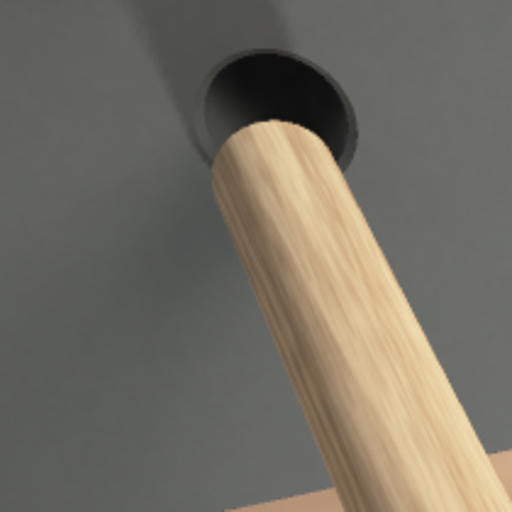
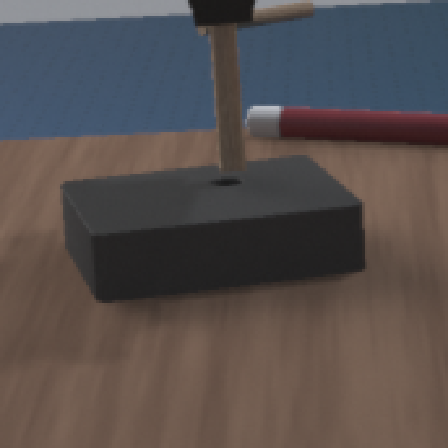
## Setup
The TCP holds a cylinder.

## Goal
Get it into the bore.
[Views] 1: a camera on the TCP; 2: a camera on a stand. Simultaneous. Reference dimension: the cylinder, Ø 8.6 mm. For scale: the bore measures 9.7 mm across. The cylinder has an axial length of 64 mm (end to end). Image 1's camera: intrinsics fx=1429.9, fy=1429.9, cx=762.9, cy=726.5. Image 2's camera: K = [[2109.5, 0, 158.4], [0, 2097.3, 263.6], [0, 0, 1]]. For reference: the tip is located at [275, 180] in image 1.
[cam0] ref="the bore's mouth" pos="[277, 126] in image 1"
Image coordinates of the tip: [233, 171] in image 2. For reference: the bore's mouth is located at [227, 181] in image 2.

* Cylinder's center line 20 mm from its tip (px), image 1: [351, 344]
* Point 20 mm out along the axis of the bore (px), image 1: [275, 292]
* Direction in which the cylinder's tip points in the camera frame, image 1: [-0.42, -0.72, 0.55]
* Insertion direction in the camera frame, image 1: [-0.20, -0.77, 0.61]
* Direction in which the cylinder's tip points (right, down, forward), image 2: [0.07, 1.00, 0.06]
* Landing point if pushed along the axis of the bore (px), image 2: [233, 181]
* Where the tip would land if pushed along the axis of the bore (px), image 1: [276, 154]

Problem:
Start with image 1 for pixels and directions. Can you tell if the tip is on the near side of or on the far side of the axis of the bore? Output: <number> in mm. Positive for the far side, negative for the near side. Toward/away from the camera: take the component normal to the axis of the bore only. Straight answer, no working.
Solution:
2.1

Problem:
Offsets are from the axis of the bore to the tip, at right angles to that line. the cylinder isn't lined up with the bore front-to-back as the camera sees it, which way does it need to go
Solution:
forward, toward the camera

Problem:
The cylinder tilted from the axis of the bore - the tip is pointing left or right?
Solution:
Left
